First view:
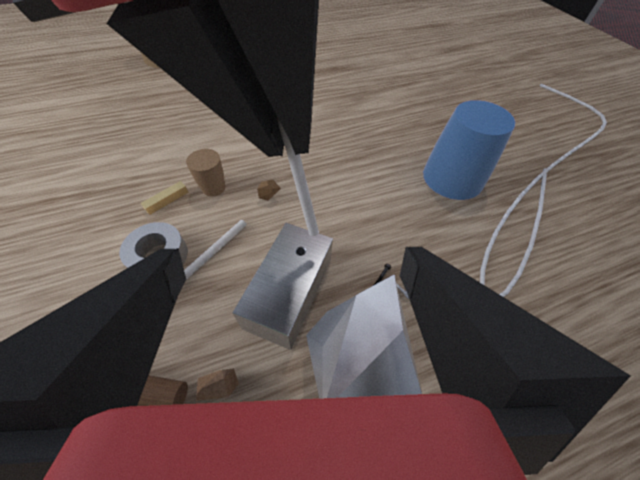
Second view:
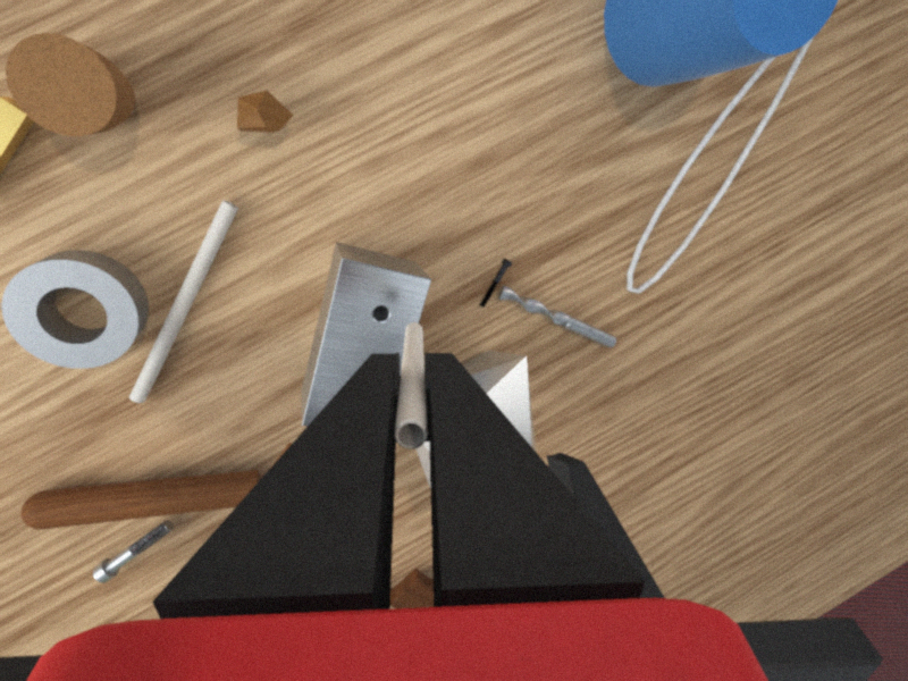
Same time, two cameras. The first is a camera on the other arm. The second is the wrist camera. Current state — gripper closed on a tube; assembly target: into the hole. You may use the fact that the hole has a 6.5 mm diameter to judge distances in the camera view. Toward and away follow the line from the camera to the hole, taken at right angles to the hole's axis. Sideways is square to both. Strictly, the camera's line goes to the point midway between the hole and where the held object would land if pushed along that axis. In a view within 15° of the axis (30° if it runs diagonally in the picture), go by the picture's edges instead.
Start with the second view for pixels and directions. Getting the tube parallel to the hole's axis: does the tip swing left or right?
Left
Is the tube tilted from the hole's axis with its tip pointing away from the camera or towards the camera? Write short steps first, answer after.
Tip at [414, 330]
50 mm back along its center line: [412, 370]
If it were straight, that would be at [451, 394]
The difference has a component of 36.7 px towards the camera
At about 3.2 px/mm, that's 36.7 / 3.2 = 11.5 mm
Its rear end leans asin(11.5 / 50) = 13° that way, so its tip points away from the camera
So: Away
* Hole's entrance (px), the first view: [300, 251]
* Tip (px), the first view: [314, 232]
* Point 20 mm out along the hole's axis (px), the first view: [299, 233]
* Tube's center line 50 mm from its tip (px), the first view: [295, 160]
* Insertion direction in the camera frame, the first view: [-0.02, 0.56, 0.83]
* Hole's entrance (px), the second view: [381, 314]
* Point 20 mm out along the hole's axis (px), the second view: [389, 332]
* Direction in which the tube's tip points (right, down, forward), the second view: [-0.07, -0.23, 0.97]
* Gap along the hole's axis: 21.6 mm
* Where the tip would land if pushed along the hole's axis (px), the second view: [402, 311]
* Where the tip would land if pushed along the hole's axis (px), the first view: [313, 251]
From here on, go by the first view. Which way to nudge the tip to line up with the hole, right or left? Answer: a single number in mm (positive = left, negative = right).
8.7
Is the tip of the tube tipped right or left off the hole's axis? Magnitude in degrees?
Right, 11°
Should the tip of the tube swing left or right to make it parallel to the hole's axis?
Left
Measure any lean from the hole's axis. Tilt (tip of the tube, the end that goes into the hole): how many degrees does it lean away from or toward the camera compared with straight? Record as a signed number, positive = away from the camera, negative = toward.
-11°
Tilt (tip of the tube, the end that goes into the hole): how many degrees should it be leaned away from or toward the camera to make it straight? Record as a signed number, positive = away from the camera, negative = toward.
11°
